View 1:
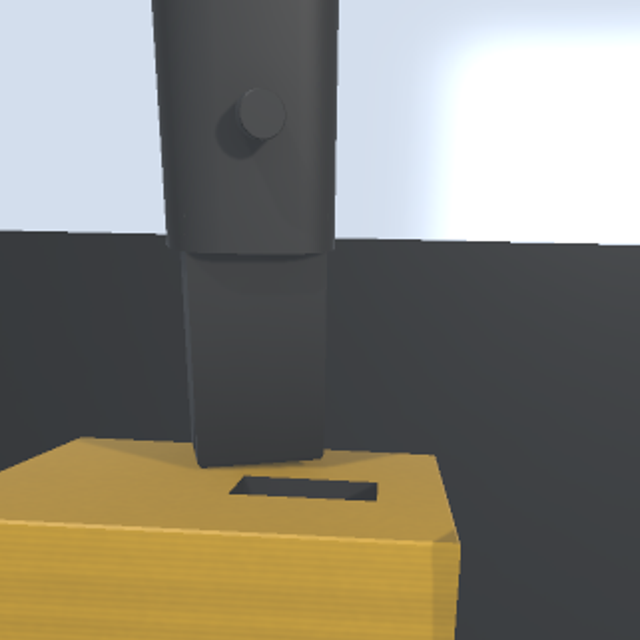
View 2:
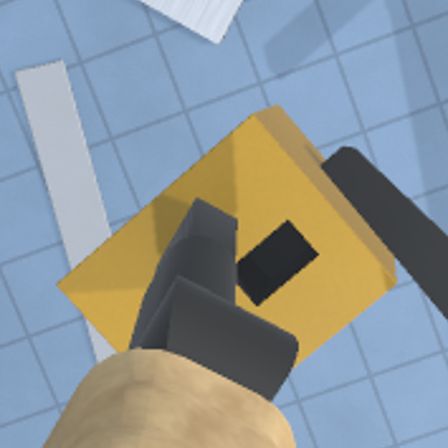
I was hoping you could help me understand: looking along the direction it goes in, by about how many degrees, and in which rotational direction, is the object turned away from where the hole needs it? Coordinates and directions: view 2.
19° counterclockwise
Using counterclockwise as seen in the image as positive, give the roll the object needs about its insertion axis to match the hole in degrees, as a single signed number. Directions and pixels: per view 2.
-19
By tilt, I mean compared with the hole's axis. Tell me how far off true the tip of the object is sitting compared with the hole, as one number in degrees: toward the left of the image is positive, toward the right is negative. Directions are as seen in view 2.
7°
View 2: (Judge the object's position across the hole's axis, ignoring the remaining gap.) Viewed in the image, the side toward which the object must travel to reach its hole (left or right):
Right
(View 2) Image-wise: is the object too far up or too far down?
Too far up
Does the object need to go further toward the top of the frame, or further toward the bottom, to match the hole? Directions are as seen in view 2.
Further toward the bottom
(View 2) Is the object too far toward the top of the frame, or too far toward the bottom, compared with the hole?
Too far toward the top
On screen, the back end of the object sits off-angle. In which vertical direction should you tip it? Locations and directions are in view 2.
Up
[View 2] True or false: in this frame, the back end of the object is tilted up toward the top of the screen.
False
